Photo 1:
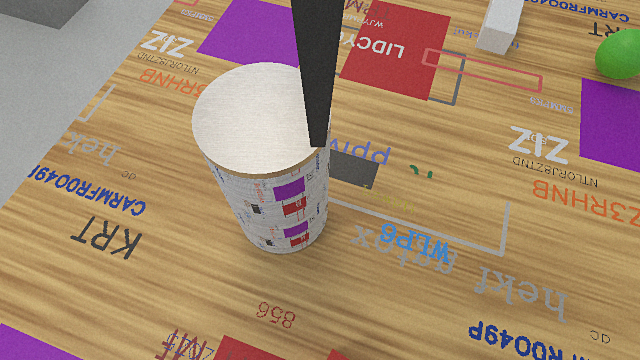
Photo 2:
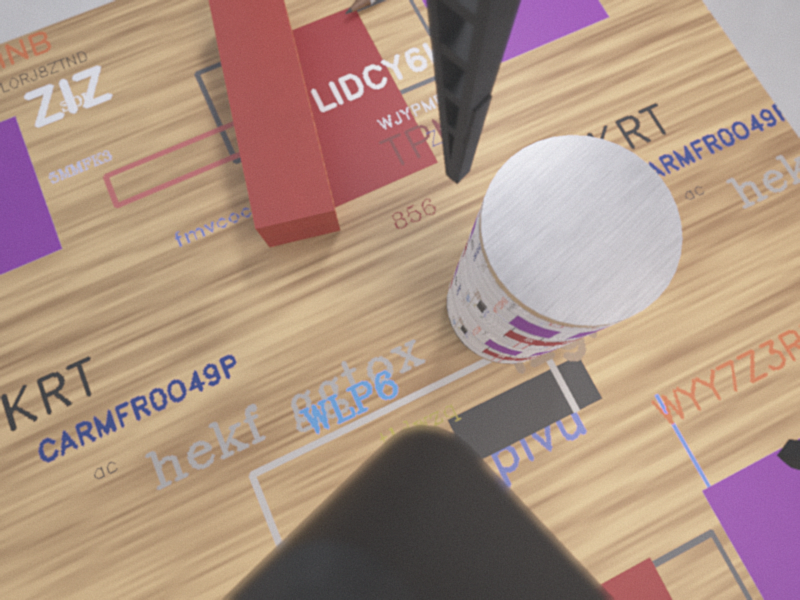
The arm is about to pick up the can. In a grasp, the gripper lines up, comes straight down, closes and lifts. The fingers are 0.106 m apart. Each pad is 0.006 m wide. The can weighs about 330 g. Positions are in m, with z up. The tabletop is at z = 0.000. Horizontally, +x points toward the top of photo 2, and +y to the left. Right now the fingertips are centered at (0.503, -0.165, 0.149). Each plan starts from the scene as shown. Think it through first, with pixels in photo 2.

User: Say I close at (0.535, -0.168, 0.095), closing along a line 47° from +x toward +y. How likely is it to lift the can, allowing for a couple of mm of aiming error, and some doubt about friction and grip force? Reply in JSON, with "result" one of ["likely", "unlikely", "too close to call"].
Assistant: Open fingertips: (452, 164) and (669, 347)
Their height above the table: 0.095 m
Way in: clear.
The fingers overlap it by 0.027 m from their tips.
Width at the pads: 0.065 m
Once gripped, the pads press on it head-on.
Weight: about 330 g
Center of mass: (533, 275), 0.002 m horizontally from the middle of where it's gripped
The pads can hold that.
Answer: {"result": "likely"}

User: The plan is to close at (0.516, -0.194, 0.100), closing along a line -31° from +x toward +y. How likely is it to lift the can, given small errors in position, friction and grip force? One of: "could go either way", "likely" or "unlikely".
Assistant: Open fingertips: (569, 425) and (696, 181)
Their height above the table: 0.100 m
Way in: clear.
The fingers overlap it by 0.022 m from their tips.
They meet a corner or a slope.
That's too steep for friction to hold.
Answer: unlikely

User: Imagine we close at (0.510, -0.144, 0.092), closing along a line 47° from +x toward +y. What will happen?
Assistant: Open fingertips: (392, 225) and (608, 416)
Their height above the table: 0.092 m
Way in: clear.
The fingers overlap it by 0.030 m from their tips.
They meet a corner or a slope.
That's too steep for friction to hold.
Answer: It slips out as the fingers close.

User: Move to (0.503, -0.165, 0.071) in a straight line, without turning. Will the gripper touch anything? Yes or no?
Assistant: Path of the gripper's tip: (614, 305) to (537, 344)
Height above the table: 0.149 m to 0.071 m
Nothing is in the way.
Answer: No

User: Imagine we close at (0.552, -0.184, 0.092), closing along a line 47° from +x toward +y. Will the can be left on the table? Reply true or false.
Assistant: Open fingertips: (489, 130) and (701, 304)
Their height above the table: 0.092 m
Way in: clear.
The fingers overlap it by 0.030 m from their tips.
They meet a corner or a slope.
That's too steep for friction to hold.
Answer: true

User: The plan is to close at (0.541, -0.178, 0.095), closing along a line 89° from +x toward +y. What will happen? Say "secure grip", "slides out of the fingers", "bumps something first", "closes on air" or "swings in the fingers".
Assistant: Open fingertips: (444, 234) and (722, 239)
Their height above the table: 0.095 m
Way in: clear.
The fingers overlap it by 0.027 m from their tips.
Width at the pads: 0.065 m
Once gripped, the pads press on it about 5° from head-on.
Weight: about 330 g
Center of mass: (533, 275), 0.006 m horizontally from the middle of where it's gripped
The pads can hold that.
Answer: secure grip

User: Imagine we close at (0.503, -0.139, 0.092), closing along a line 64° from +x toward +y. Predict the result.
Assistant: Open fingertips: (354, 275) and (614, 402)
Their height above the table: 0.092 m
Way in: clear.
Between the pads: nothing. They close 0.006 m to the side of it.
Answer: The fingers miss it, and close on air.
